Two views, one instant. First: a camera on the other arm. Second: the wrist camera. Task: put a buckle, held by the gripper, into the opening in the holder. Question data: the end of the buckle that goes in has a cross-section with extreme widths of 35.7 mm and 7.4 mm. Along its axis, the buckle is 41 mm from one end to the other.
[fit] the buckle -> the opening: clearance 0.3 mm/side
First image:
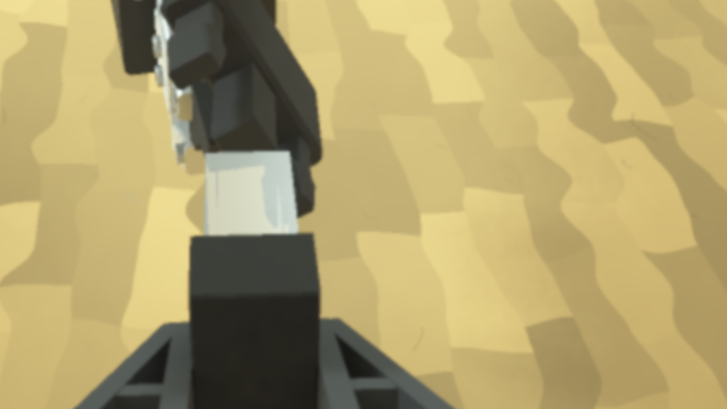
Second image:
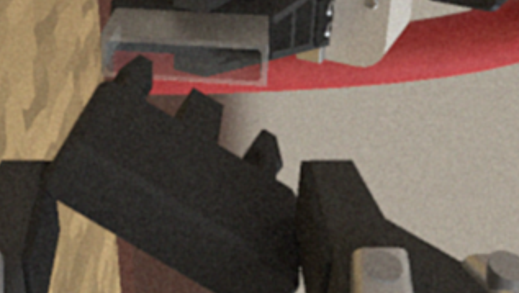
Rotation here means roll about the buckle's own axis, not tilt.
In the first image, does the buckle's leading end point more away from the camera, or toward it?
Toward

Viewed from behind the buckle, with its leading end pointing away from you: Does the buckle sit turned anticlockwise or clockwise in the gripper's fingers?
Clockwise
